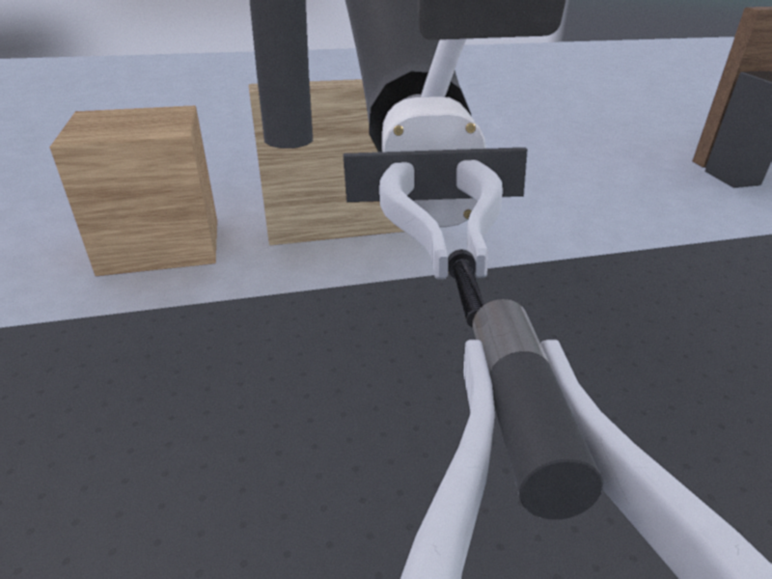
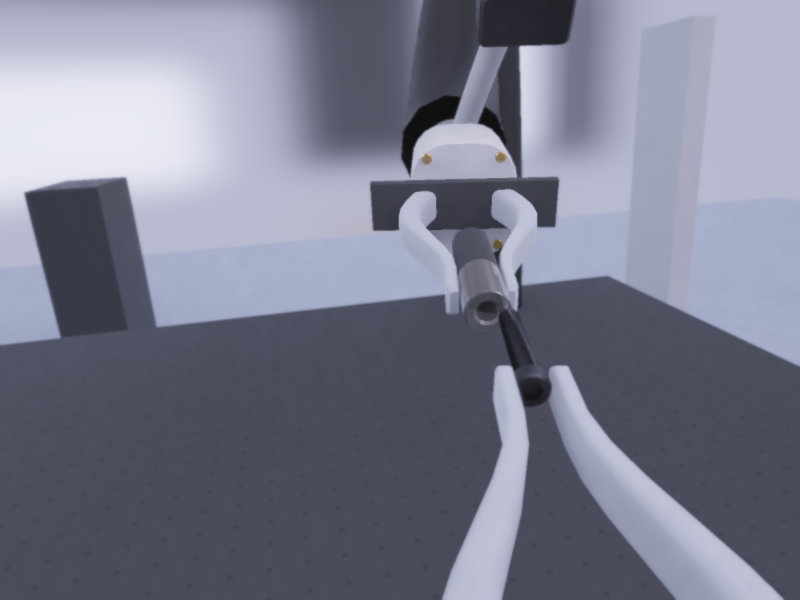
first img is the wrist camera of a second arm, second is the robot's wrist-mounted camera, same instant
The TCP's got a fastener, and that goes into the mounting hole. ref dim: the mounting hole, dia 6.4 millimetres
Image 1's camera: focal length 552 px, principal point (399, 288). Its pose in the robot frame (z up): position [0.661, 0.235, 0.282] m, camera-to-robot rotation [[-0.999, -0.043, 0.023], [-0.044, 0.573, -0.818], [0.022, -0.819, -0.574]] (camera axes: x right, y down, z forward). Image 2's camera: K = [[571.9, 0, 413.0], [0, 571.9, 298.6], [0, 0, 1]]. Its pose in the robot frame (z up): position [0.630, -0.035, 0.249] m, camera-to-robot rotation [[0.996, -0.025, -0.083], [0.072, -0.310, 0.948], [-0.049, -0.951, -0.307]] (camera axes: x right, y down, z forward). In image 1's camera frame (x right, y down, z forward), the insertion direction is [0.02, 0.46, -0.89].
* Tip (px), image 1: (477, 319)
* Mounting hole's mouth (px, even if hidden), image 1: (500, 322)
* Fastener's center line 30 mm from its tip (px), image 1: (462, 270)
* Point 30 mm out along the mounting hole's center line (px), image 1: (481, 272)
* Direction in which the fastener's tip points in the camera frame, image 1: [0.02, 0.46, -0.89]
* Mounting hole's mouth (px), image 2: (487, 312)
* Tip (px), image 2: (508, 316)
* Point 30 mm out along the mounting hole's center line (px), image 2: (502, 369)
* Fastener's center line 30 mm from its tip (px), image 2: (527, 375)
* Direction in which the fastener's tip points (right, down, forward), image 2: [0.00, -0.44, 0.90]
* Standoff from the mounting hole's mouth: 2.2 mm
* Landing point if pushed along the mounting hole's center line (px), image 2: (507, 313)
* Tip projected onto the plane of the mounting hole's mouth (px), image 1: (478, 323)

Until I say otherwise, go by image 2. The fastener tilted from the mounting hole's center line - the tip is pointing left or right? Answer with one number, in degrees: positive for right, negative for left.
0
